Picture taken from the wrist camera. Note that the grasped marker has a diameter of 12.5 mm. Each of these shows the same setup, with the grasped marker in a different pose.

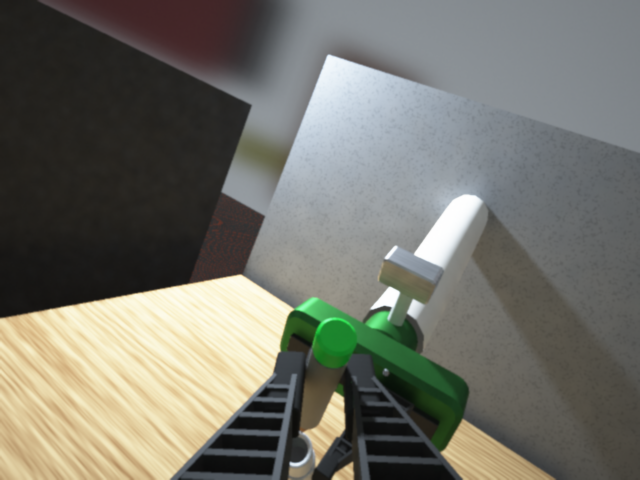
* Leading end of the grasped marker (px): [301, 431]
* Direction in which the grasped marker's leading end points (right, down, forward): [-0.14, 0.65, 0.75]

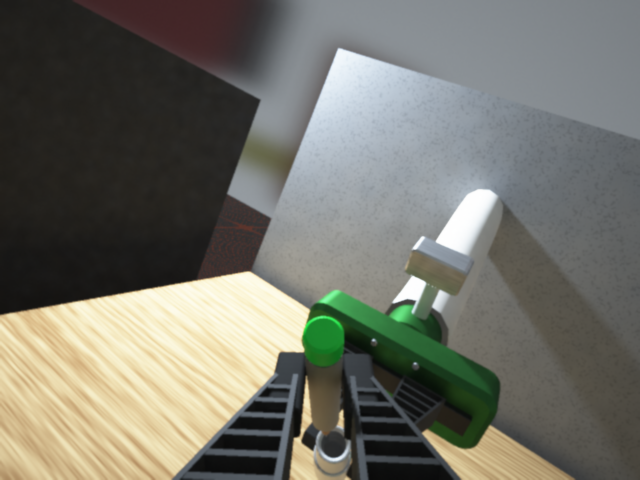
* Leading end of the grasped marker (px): [325, 435]
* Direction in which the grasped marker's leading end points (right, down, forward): [0.02, 0.67, 0.74]

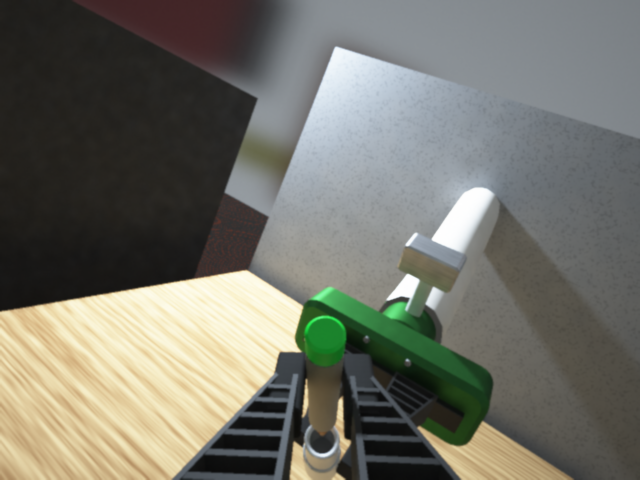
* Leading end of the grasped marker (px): [322, 435]
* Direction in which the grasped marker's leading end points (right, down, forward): [0.00, 0.67, 0.74]

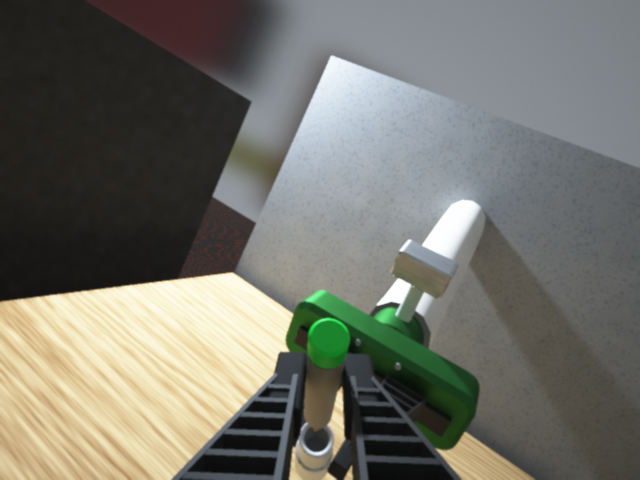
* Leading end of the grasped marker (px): [315, 430]
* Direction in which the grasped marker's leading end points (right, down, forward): [-0.05, 0.65, 0.76]

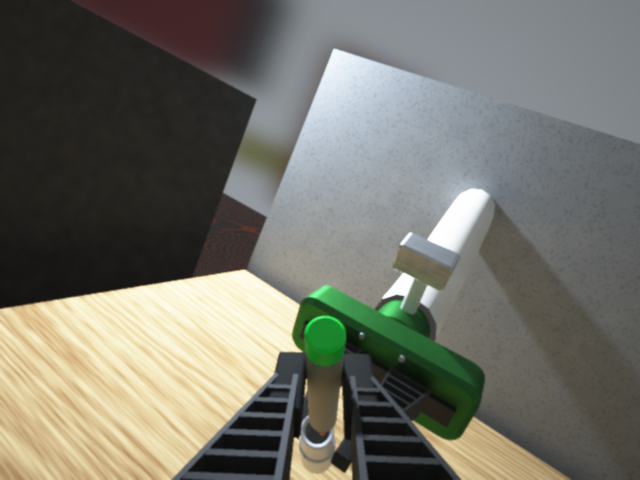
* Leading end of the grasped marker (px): [322, 435]
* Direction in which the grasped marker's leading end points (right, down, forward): [0.00, 0.67, 0.74]
